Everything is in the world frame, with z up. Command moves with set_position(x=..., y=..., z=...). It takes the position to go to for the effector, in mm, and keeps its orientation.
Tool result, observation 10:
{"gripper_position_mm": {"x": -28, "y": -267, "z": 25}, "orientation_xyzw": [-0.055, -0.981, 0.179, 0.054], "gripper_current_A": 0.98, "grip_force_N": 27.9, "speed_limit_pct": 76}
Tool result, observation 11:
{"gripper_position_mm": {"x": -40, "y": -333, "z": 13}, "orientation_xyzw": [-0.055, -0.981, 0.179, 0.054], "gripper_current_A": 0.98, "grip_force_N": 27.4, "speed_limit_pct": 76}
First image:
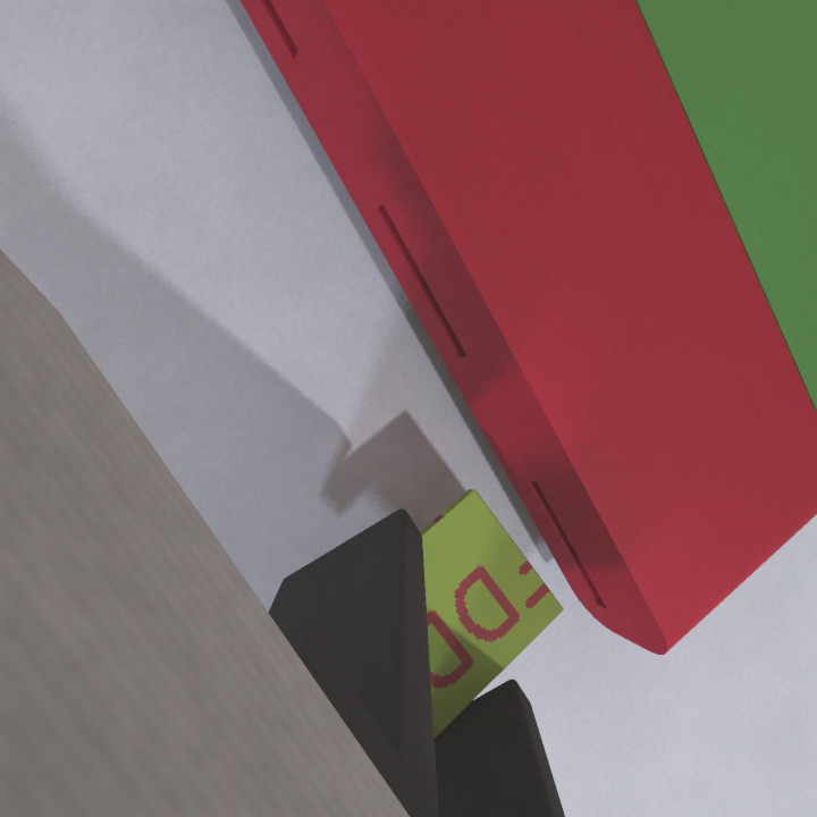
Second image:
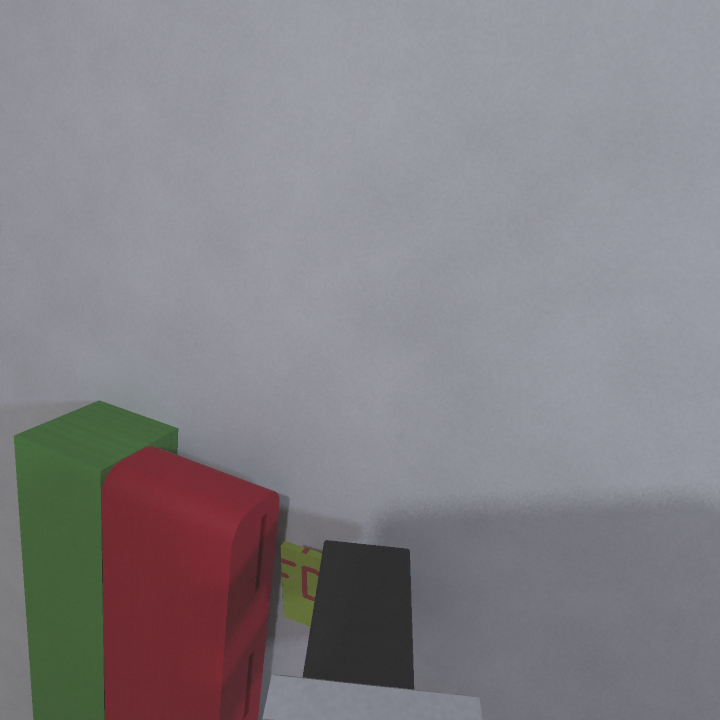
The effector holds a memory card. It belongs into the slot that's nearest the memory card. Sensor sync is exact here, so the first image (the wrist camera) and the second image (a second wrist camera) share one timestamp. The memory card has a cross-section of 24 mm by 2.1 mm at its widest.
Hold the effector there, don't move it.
set_position(x=-40, y=-333, z=13)

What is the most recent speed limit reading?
76%

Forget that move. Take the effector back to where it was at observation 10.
set_position(x=-28, y=-267, z=25)
